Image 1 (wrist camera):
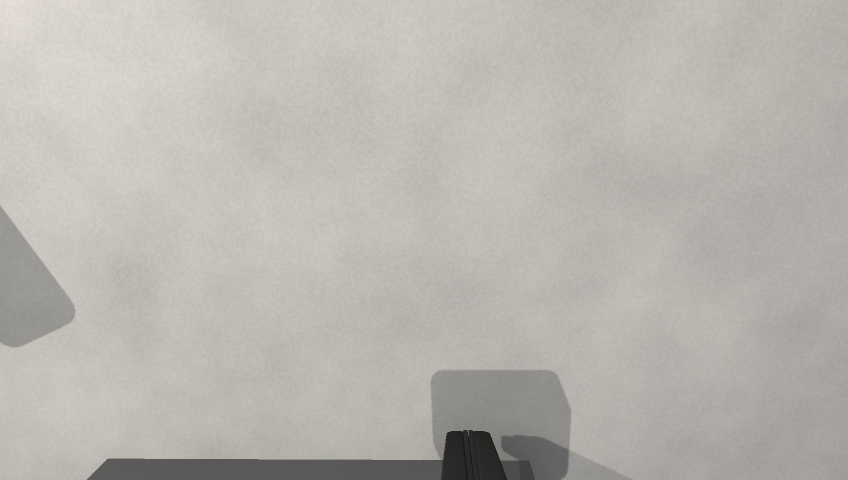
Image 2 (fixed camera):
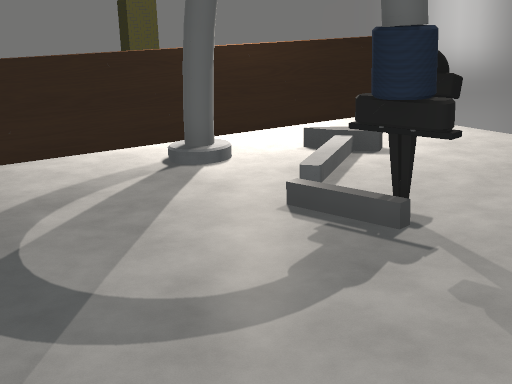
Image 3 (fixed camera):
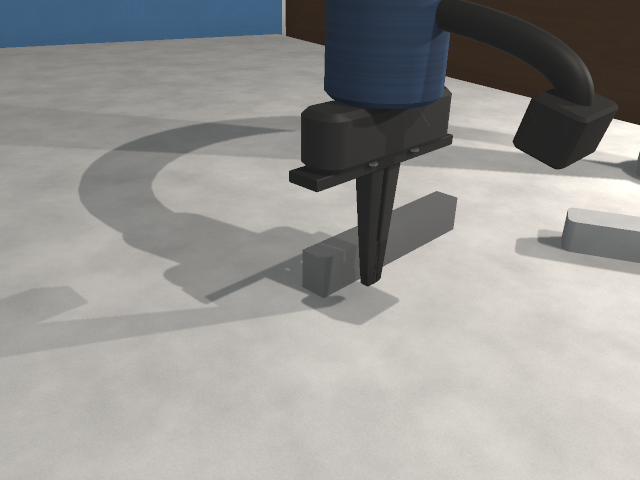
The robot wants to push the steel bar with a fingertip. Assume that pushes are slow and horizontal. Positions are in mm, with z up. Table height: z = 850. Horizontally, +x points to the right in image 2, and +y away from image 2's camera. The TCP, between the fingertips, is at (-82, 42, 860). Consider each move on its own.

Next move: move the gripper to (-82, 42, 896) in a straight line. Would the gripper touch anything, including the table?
No.

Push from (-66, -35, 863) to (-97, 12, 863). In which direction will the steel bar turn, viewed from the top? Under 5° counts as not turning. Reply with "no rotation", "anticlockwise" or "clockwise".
no rotation

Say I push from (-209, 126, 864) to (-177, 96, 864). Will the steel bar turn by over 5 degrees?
No.

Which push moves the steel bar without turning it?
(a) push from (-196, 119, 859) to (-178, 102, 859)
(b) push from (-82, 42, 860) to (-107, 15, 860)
(a)
